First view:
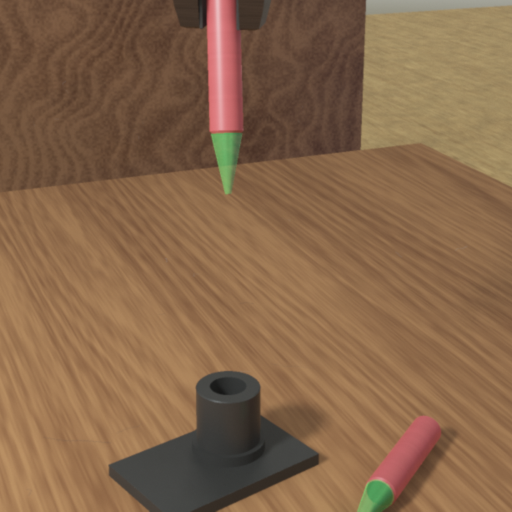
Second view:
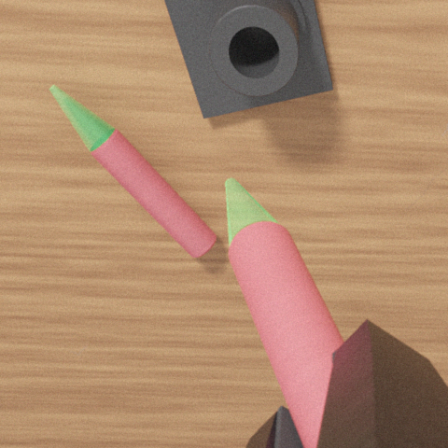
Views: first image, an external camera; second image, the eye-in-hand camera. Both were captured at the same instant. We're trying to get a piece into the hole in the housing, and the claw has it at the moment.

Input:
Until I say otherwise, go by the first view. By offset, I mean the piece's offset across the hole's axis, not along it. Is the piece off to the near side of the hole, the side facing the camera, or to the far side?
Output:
near
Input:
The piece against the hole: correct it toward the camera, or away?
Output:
away
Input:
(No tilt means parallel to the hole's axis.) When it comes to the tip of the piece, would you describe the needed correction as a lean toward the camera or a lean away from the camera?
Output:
Away
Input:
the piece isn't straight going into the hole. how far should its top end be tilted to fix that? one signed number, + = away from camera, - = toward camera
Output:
-18°
